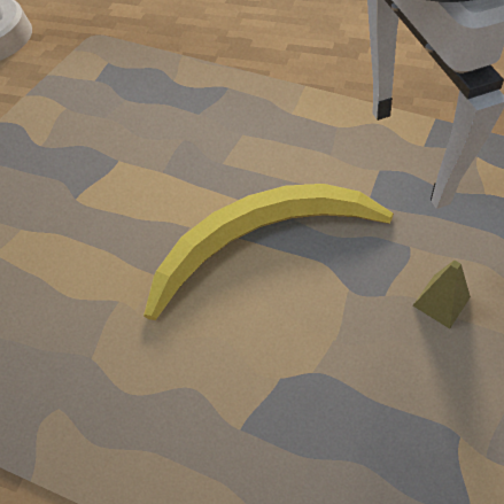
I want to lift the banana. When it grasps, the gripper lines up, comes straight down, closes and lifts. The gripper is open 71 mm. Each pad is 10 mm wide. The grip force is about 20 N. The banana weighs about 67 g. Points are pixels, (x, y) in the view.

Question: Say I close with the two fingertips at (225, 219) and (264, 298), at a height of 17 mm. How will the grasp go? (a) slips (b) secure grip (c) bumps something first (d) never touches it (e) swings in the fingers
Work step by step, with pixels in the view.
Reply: Way in: a finger hits the banana at (229, 211).
Answer: c
